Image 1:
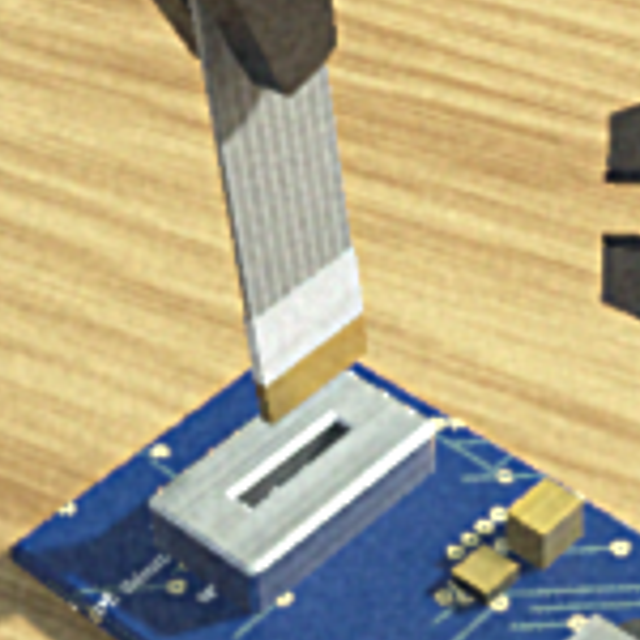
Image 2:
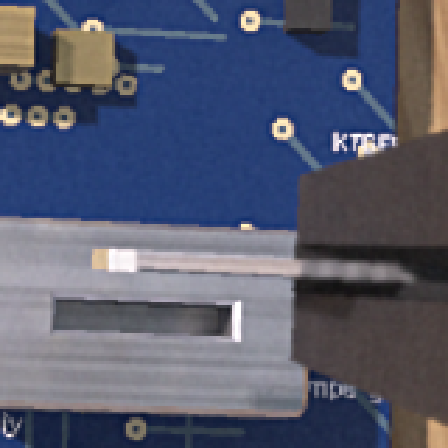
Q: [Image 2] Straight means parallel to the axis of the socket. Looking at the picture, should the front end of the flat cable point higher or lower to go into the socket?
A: lower
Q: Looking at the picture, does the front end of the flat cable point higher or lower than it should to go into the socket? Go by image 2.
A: higher
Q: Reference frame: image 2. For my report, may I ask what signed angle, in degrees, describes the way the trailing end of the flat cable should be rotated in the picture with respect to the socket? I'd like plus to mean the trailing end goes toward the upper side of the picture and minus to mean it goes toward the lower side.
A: +5°
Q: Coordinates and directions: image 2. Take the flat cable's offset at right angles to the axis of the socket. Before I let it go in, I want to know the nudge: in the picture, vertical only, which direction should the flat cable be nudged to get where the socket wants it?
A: Down
